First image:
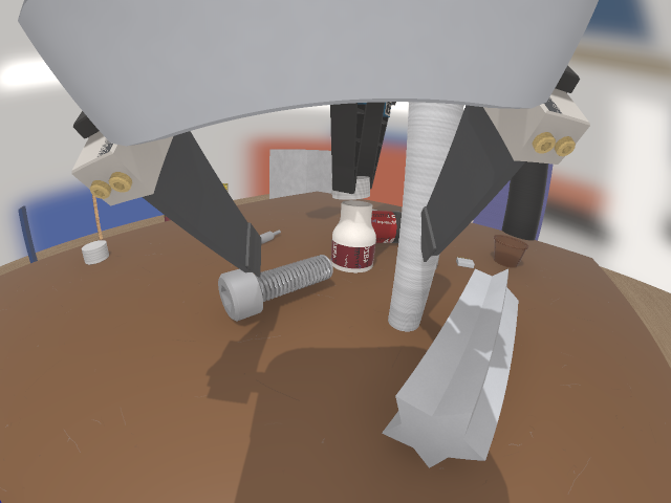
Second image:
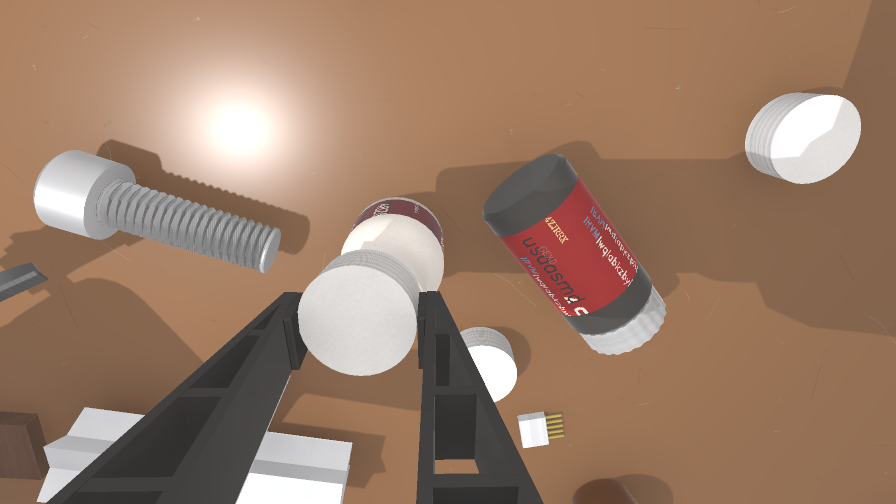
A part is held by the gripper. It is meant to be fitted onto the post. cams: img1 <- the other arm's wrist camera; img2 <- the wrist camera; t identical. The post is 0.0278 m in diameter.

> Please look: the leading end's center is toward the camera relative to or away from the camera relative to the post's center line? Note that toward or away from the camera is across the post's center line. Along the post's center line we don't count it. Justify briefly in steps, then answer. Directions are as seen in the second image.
The second image: leading end at [368, 300], post at [383, 304]
The first image: leading end at [351, 196], post at [357, 203]
Let g be the gap along the axis, d the offset away from the second image's camera, and s the offset to the right in the second image
s ≈ -4.7 mm
In the second image it looks -0.2 mm out along the axis: 0.49 g + 0.87 d + 0.03 s = -0.2
In the first image it looks 5.7 mm out along the axis: 0.98 g - 0.12 d + 0.15 s = 5.7
Solving: g = 6.1 mm, d = -3.5 mm
Final answer: toward

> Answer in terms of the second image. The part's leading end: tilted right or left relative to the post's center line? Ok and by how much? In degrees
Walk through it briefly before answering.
Leading end at [368, 300]
10 mm back along its center line: [361, 313]
If it were straight, that would be at [363, 316]
The difference has a component of 2.8 px left
At about 3.48 px/mm, that's 2.8 / 3.48 = 0.8 mm
Its back end leans asin(0.8 / 10) = 5° that way, so its leading end points right
Final answer: right, 5°

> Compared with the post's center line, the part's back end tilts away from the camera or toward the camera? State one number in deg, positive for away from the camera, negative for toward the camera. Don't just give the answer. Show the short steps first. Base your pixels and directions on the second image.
If it were straight, the part would be seen about 29° from end-on
It's seen about 25° from end-on
Its back end leans 29 - 25 = 4° toward the camera, so its leading end points away from the camera
Final answer: -4

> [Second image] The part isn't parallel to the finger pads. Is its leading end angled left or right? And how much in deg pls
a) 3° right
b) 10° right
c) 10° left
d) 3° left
a

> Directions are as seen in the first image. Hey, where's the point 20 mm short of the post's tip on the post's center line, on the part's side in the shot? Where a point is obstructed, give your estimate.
[358, 181]

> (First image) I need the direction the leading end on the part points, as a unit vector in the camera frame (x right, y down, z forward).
[0.05, 0.93, 0.37]

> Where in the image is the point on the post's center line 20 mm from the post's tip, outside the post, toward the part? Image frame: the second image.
[375, 337]

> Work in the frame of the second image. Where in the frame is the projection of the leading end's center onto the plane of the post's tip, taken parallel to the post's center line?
[371, 291]

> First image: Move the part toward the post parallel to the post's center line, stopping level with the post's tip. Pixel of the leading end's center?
[350, 203]

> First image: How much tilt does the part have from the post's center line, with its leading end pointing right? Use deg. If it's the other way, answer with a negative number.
7

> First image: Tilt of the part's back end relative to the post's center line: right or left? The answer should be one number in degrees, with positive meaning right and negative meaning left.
-7
